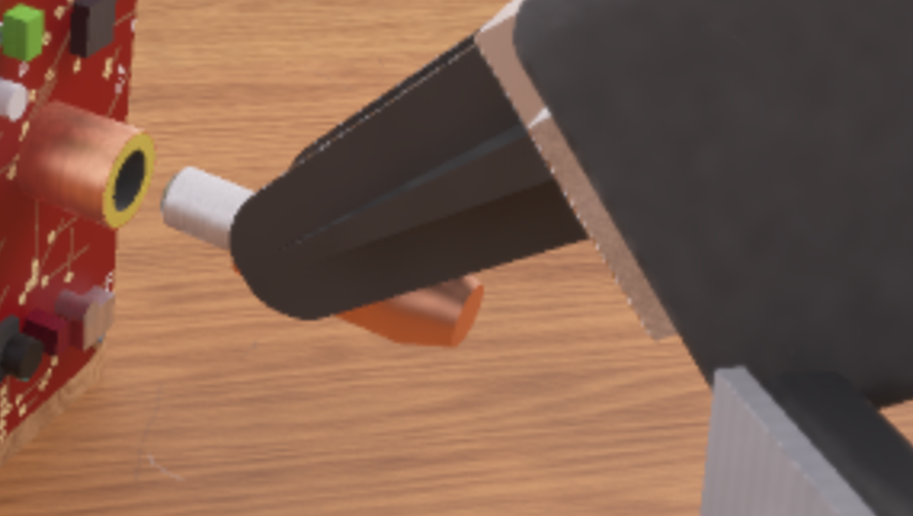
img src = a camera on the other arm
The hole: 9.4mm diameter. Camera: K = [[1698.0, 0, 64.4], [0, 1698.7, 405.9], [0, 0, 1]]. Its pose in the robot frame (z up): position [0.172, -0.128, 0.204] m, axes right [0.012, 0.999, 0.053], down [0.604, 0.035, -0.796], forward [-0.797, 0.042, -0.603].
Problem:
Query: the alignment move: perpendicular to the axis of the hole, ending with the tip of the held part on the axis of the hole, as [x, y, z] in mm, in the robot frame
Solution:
[-2.4, 1.6, -2.2]
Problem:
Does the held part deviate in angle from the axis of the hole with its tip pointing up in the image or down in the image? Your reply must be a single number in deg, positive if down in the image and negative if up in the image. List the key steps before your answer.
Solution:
Tip at (172, 193)
30 mm back along its center line: (360, 271)
If it were straight, that would be at (365, 263)
The difference has a component of 9.6 px down in the image
At about 7.5 px/mm, that's 9.6 / 7.5 = 1.3 mm
Its back end leans asin(1.3 / 30) = 2° that way, so its tip points up in the image
=> -2
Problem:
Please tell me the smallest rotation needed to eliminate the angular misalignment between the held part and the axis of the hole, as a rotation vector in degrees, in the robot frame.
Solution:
[1, -1, 2]
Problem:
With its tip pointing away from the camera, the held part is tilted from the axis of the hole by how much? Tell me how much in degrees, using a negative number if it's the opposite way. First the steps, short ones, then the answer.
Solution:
Tip at (172, 193)
30 mm back along its center line: (360, 271)
If it were straight, that would be at (365, 263)
The difference has a component of 0.9 px towards the camera
At about 2.11 px/mm, that's 0.9 / 2.11 = 0.4 mm
Its back end leans asin(0.4 / 30) = 1° that way, so its tip points away from the camera
=> 1
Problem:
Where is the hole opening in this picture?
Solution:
(129, 180)
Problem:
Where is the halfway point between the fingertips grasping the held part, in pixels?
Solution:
(274, 249)
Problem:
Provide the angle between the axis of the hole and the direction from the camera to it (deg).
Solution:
65
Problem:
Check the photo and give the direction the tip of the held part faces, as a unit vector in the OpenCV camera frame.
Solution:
[-0.82, -0.40, 0.41]
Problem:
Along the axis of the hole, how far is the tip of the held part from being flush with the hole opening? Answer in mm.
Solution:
8.6 mm
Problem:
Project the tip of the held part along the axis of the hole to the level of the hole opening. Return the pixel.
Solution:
(120, 175)
